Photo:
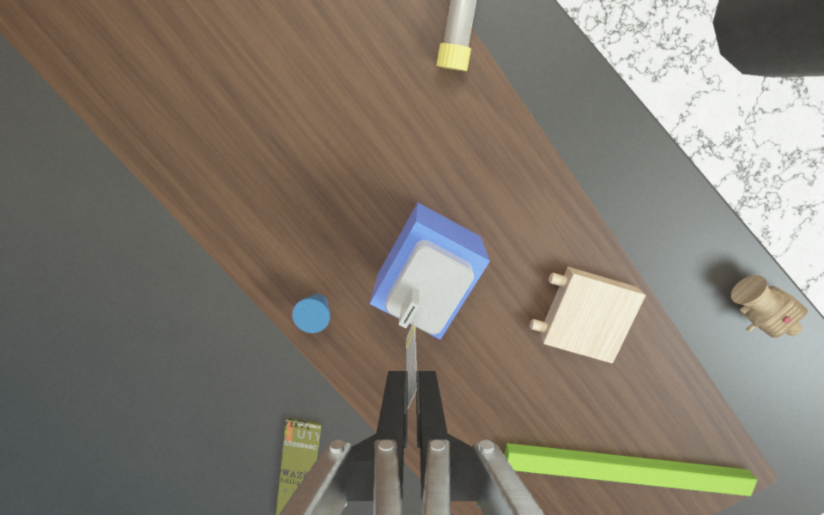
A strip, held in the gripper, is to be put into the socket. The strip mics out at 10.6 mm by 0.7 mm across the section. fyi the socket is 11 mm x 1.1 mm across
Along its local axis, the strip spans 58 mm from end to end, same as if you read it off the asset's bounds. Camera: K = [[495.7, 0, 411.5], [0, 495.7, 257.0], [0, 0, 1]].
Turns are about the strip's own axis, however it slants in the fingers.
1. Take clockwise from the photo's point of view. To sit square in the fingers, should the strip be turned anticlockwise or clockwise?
Anticlockwise
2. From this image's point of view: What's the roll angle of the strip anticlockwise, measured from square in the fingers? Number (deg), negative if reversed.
-22
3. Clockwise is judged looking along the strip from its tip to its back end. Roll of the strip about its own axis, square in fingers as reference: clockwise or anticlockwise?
Anticlockwise
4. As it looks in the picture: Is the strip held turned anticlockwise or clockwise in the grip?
Clockwise
